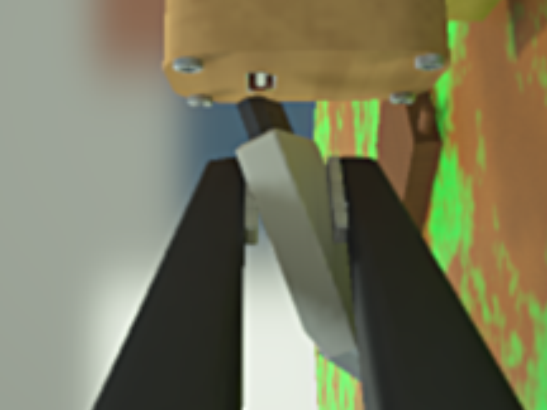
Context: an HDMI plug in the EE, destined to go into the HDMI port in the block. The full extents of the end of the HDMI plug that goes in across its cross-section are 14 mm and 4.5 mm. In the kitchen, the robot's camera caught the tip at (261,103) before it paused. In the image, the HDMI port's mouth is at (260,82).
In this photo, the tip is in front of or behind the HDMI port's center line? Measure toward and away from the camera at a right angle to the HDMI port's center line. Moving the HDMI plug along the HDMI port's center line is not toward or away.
In front
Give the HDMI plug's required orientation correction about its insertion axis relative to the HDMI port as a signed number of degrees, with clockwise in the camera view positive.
27°
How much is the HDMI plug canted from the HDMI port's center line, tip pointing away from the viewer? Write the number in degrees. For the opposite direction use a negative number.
7
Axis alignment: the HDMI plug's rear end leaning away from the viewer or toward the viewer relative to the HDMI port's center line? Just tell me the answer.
Toward
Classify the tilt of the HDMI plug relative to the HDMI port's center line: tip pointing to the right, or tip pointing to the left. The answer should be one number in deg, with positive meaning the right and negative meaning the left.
-19
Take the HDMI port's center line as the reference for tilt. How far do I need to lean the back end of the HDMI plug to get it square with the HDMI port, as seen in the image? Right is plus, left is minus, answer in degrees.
-19°
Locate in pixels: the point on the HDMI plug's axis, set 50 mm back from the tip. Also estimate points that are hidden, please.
(355,345)
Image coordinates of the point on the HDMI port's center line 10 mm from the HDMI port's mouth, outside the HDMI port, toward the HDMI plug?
(261,130)
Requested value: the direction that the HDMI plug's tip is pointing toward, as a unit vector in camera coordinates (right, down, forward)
[-0.34, -0.87, 0.36]
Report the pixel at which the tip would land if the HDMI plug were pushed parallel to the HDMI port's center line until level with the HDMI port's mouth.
(261,76)
